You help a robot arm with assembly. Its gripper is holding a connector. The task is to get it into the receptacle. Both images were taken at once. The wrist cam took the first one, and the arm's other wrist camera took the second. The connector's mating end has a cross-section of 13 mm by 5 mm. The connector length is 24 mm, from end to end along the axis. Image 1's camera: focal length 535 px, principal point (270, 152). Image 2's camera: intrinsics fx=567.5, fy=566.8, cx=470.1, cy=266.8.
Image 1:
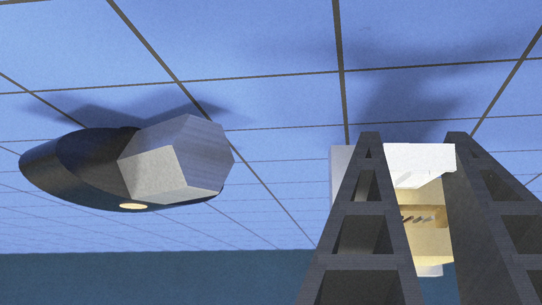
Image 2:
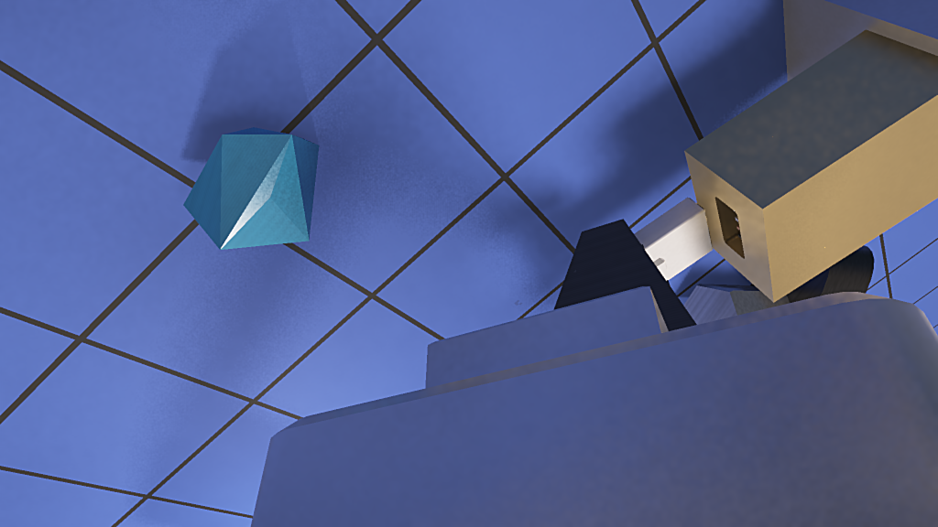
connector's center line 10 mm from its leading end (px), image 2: (659, 252)
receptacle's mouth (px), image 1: (419, 216)
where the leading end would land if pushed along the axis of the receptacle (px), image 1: (390, 179)
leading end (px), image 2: (701, 223)
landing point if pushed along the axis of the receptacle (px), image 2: (702, 222)
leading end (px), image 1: (390, 179)
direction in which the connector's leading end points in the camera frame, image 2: [0.82, -0.57, -0.03]

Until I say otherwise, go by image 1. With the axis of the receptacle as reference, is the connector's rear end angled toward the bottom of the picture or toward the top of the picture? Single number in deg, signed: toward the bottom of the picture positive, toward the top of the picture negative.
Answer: 2

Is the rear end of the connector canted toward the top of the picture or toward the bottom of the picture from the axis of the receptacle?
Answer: down

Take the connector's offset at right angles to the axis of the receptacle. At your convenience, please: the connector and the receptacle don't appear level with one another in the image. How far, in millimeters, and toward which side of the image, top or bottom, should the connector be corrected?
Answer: Toward the bottom, 9 mm

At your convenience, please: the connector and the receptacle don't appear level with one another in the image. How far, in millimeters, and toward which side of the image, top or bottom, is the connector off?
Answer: Toward the top, 9 mm
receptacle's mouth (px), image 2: (730, 228)
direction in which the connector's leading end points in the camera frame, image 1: [-0.02, 0.23, 0.97]

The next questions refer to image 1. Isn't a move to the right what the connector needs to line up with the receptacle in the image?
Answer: Yes

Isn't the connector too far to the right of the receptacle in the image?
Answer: No

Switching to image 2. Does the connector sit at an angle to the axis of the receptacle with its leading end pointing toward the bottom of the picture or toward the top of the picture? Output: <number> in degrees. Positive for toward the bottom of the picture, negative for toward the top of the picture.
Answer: -1
